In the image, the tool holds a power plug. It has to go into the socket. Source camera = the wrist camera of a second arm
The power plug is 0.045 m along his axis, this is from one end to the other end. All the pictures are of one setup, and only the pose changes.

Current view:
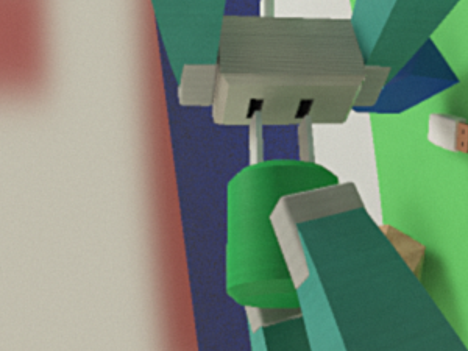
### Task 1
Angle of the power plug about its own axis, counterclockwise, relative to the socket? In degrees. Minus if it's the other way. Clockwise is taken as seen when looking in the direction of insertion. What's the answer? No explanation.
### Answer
-5

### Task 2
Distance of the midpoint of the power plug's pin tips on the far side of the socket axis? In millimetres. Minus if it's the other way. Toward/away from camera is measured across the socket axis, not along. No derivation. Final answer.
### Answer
-0.4

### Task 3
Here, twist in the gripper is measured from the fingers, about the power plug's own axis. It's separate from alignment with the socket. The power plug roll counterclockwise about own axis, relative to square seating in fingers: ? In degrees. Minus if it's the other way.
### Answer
0

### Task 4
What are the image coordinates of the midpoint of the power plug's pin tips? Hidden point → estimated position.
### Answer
(280, 118)

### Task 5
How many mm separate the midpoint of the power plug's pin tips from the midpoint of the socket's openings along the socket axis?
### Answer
3.2 mm

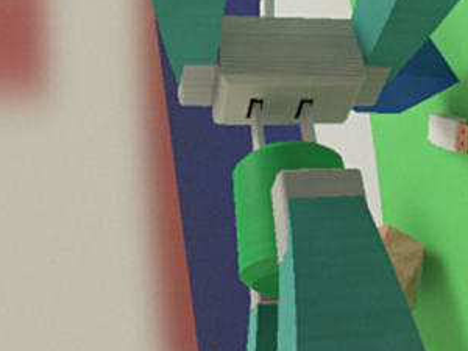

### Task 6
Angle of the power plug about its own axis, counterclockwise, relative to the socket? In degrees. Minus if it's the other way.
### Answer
0

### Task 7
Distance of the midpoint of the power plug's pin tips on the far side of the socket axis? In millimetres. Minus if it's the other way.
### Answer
0.0

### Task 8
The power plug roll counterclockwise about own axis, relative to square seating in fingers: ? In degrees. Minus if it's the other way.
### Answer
0

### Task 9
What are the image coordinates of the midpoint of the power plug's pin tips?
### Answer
(279, 109)

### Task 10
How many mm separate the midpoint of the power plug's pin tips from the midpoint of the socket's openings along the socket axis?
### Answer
0.1 mm

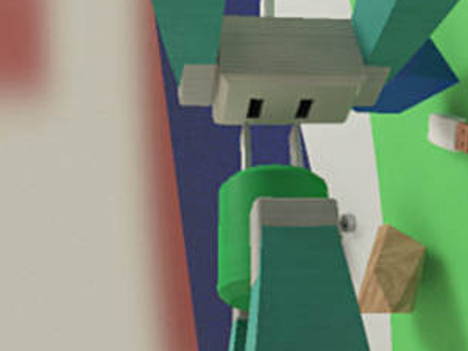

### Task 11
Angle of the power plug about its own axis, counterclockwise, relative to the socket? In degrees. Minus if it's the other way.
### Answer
+1

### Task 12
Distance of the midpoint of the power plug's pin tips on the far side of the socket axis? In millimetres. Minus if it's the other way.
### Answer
+4.9

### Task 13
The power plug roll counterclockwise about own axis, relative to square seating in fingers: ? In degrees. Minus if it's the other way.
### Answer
0

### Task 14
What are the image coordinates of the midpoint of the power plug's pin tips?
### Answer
(269, 129)

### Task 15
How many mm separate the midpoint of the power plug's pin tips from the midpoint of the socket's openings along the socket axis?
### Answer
2.4 mm

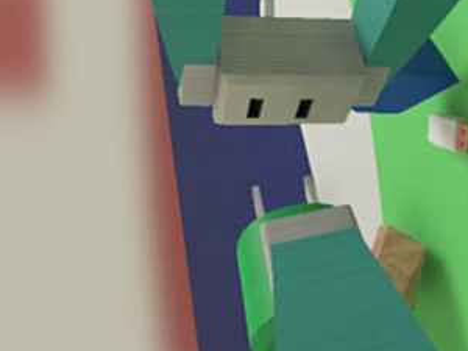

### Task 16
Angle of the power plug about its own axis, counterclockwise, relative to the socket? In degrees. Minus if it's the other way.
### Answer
+14

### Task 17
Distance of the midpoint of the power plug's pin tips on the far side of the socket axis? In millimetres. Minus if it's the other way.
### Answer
+6.9

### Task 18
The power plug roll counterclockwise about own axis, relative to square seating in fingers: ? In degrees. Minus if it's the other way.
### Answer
0

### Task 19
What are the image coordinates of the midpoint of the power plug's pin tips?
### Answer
(282, 189)

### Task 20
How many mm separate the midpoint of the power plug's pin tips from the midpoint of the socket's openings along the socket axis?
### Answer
19.0 mm
